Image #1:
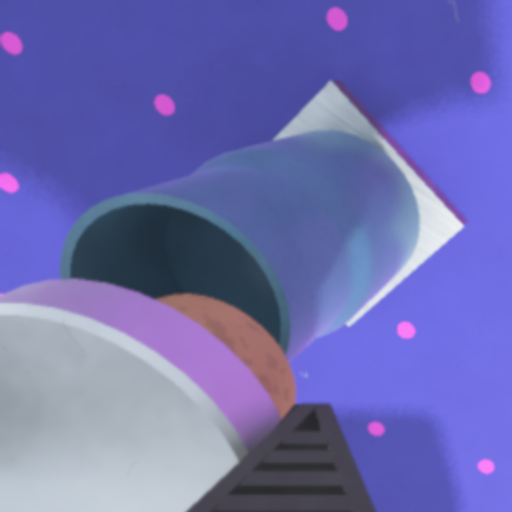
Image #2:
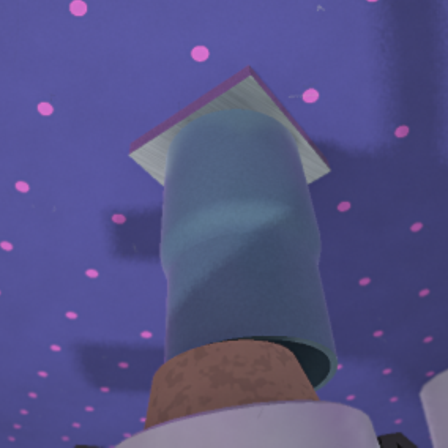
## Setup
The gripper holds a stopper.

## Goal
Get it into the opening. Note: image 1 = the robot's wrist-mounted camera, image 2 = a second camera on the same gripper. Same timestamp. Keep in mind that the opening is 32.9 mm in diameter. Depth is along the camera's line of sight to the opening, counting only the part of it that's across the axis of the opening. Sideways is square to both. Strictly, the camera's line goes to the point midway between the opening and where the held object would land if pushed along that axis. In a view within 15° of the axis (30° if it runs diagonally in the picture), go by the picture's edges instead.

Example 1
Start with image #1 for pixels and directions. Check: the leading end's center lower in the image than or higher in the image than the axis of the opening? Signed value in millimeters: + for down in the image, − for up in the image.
11.4

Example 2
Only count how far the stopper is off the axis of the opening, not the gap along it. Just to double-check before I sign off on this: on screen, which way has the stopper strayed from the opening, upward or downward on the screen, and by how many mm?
Downward, 11.4 mm

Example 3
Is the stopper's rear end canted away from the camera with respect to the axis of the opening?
yes

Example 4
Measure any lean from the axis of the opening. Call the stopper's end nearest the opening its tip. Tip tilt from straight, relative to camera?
7° toward the camera.

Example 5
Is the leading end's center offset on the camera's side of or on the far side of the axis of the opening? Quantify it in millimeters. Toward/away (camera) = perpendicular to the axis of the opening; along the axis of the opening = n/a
camera's side, 0.2 mm
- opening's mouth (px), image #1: (177, 305)
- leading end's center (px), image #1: (214, 372)
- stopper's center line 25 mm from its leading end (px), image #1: (93, 463)
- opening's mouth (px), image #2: (251, 378)
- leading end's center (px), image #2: (225, 379)
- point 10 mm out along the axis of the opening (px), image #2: (254, 421)
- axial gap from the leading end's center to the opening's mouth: 4.7 mm
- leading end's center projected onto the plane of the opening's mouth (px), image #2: (224, 357)
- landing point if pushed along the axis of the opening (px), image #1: (229, 360)

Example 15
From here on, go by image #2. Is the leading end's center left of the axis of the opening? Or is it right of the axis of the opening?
left

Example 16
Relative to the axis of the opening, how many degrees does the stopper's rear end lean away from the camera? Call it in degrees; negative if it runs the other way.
-3
